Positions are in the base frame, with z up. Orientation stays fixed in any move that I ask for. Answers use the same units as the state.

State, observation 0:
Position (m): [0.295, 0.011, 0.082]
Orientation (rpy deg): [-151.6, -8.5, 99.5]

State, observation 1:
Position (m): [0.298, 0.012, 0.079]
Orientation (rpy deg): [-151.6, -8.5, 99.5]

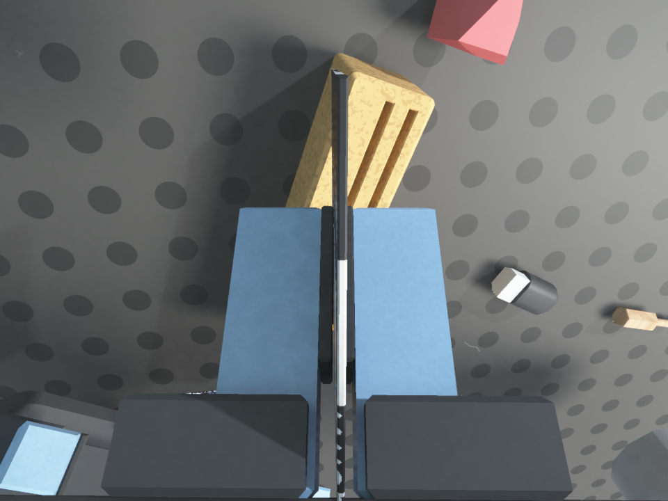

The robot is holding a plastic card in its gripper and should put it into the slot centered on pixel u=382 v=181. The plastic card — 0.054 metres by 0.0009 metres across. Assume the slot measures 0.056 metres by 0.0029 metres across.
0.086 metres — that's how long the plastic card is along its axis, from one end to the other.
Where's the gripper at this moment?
[0.298, 0.012, 0.079]
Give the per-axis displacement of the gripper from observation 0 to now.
[0.003, 0.001, -0.003]
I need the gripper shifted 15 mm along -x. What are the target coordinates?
[0.283, 0.012, 0.079]
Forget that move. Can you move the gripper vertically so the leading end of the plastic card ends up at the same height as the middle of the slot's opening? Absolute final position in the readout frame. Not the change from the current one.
[0.298, 0.012, 0.042]
